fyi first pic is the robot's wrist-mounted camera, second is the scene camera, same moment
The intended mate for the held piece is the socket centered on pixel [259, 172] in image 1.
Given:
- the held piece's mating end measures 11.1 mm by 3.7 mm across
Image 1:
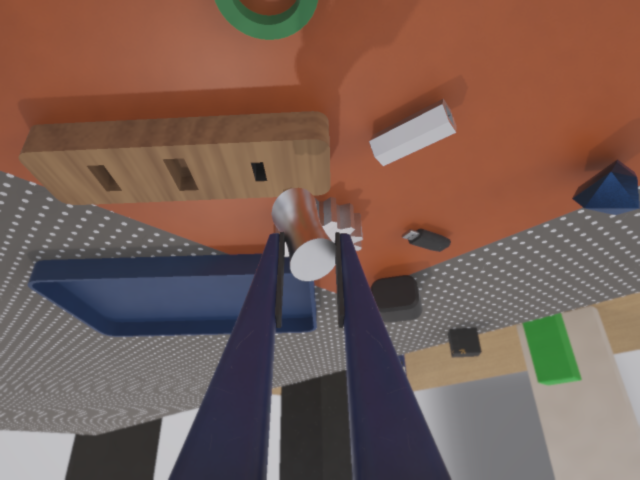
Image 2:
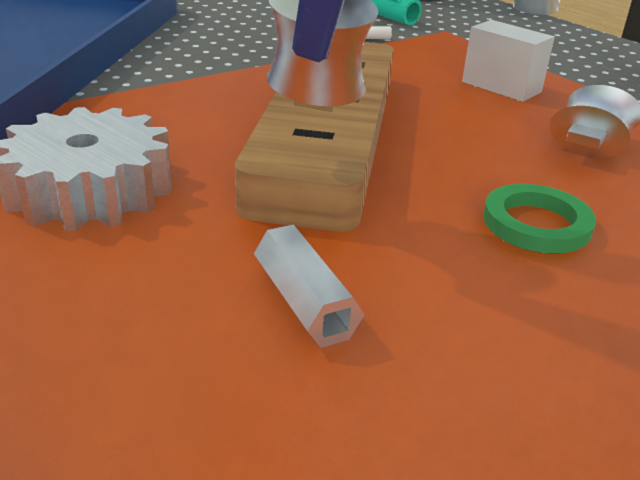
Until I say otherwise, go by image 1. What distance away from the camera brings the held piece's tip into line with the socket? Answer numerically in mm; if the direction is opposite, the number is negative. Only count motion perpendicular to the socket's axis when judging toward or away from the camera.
3.6

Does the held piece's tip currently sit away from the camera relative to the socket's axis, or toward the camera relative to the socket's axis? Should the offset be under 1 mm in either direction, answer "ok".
Toward

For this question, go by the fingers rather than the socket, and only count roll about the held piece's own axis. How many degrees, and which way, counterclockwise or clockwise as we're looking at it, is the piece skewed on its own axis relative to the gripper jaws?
4.1 degrees counterclockwise

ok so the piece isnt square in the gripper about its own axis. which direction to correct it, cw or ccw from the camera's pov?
cw

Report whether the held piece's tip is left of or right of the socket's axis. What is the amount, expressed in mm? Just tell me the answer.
Right, 12.4 mm

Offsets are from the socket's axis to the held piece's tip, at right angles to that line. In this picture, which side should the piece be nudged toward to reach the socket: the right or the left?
It should be nudged toward the left.

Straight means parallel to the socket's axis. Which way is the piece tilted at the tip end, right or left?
Left

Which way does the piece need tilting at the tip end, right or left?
Right

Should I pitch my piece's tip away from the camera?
No.

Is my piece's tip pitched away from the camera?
Yes.
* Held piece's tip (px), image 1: (288, 197)
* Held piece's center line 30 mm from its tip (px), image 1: (312, 256)
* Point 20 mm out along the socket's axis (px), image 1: (256, 211)
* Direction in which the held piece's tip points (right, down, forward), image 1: [-0.32, -0.78, 0.54]
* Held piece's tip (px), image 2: (314, 104)
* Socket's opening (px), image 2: (313, 134)
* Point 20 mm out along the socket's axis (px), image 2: (316, 71)
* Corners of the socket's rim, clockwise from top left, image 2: (295, 128), (335, 132), (332, 139), (291, 135)
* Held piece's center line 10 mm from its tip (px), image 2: (316, 76)
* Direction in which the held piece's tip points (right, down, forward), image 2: [-0.07, 0.61, 0.79]
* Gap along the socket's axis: 14.8 mm
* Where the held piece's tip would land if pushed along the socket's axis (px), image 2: (312, 152)
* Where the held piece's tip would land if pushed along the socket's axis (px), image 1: (288, 168)

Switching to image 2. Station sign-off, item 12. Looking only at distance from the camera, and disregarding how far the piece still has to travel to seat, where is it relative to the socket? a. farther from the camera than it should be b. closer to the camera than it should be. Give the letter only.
b

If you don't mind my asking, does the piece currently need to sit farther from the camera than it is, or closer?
farther

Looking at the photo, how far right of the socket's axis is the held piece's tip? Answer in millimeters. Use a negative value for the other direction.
-0.2
